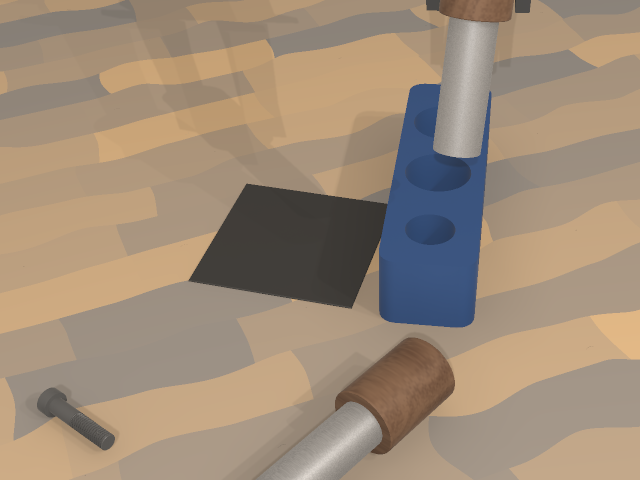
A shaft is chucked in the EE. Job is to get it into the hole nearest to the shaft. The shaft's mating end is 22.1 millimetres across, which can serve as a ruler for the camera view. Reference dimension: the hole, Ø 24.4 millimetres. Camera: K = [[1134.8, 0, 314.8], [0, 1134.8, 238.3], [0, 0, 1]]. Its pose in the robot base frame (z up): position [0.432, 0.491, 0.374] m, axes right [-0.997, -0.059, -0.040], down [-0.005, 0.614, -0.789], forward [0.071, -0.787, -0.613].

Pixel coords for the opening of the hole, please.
(430, 229)
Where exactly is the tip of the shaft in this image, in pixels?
(456, 150)
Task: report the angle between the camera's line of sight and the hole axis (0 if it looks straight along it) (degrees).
53°
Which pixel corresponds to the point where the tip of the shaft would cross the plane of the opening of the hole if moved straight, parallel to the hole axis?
(453, 225)
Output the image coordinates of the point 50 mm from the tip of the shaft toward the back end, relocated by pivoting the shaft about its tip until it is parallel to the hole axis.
(460, 54)
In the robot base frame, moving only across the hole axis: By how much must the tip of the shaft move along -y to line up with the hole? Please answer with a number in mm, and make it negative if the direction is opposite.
-2.9
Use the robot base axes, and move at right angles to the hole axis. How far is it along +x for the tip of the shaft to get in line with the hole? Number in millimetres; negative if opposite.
11.3
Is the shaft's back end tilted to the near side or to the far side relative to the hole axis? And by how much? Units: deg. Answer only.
Far side, 18°
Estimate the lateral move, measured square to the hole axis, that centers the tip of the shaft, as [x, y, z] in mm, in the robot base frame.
[11.3, 2.9, 0.0]
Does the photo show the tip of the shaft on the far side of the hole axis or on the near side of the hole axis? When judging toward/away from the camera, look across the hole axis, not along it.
Far side
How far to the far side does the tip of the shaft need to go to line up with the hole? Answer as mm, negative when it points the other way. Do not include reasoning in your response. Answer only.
-3.5
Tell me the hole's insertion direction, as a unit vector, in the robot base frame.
[0.00, 0.00, -1.00]
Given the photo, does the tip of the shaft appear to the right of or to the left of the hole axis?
Right
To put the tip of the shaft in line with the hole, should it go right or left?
Left
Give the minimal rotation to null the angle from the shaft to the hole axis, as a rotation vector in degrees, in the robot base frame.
[-17, 6, 0]
